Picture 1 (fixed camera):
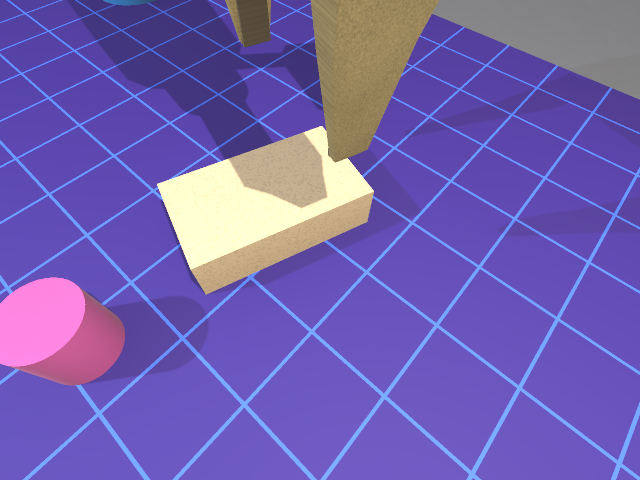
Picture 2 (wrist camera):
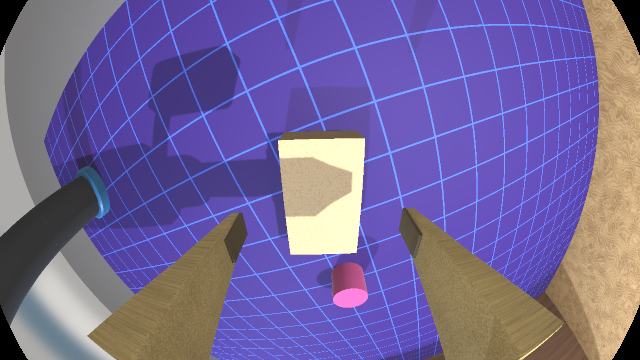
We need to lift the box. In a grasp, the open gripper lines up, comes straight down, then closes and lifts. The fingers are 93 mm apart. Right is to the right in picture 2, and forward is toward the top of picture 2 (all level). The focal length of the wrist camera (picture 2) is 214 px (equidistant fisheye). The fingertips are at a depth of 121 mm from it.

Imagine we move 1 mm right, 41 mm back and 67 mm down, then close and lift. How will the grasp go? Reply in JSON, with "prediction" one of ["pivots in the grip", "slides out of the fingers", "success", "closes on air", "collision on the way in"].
{"prediction": "success"}

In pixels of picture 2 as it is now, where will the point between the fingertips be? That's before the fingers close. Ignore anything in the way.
(322, 217)
